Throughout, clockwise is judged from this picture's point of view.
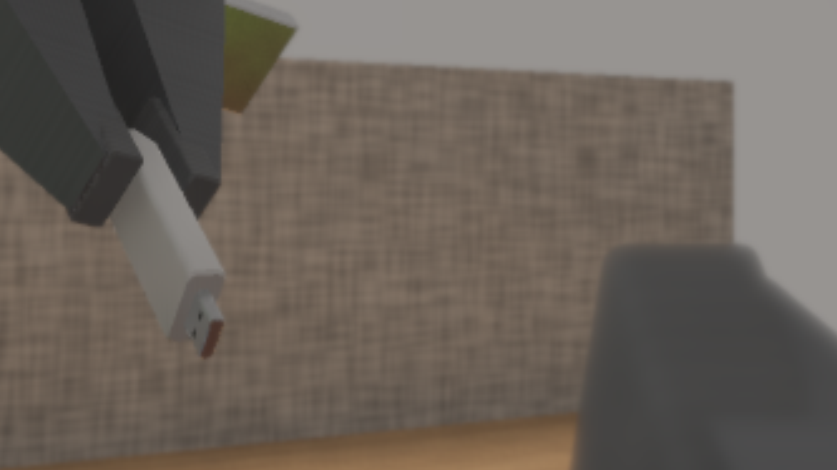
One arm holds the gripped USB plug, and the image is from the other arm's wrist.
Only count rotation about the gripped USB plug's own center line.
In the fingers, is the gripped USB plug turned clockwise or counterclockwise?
Counterclockwise
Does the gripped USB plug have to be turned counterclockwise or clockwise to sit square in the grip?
Clockwise
